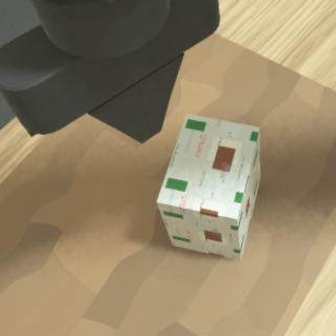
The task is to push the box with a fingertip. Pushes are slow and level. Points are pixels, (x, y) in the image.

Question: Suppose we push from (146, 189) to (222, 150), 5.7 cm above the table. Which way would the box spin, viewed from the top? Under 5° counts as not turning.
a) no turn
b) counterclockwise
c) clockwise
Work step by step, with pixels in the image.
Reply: In the image, it goes mostly right.
The center of mass is at (214, 189). Projected to the push's height, it's at (213, 185).
The push's line passes above the center of mass.
Pushing right, above the center of mass, turns it clockwise.
Answer: c
